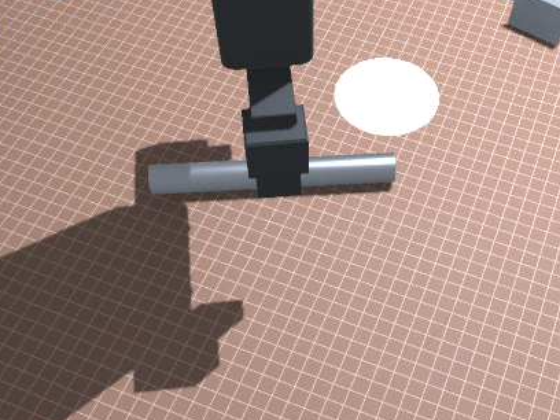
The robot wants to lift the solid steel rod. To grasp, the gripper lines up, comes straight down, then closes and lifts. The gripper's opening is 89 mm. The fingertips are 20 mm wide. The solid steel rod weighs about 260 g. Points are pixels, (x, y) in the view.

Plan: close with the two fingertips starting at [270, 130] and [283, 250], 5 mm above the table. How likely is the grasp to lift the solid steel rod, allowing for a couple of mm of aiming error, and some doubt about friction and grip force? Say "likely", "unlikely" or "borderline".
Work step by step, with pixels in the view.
Way in: clear.
The fingers overlap it by 12 mm from their tips.
Width at the pads: 17 mm
Once gripped, the pads press on it head-on.
Weight: about 260 g
Center of mass: [273, 173], 1 mm horizontally from the middle of where it's gripped
The pads can hold that.
Answer: likely
